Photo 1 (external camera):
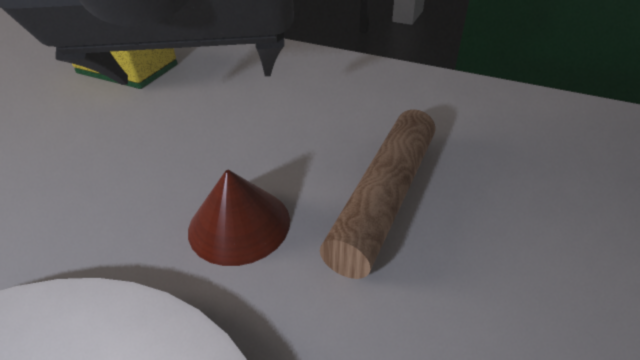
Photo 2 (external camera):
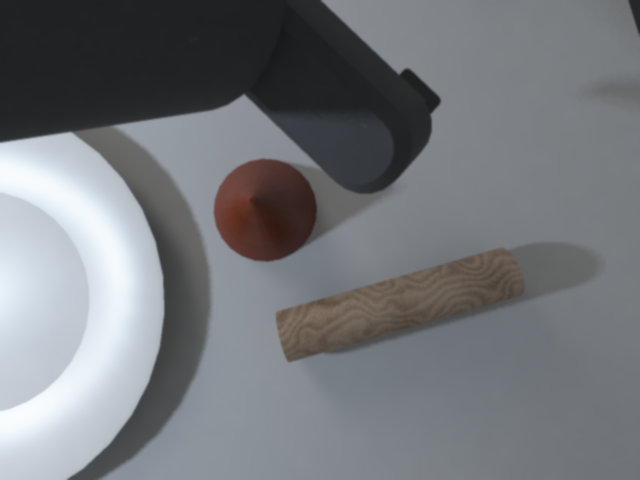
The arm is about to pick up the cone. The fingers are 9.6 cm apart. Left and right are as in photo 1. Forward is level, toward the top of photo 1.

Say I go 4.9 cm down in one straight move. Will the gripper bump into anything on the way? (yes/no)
no
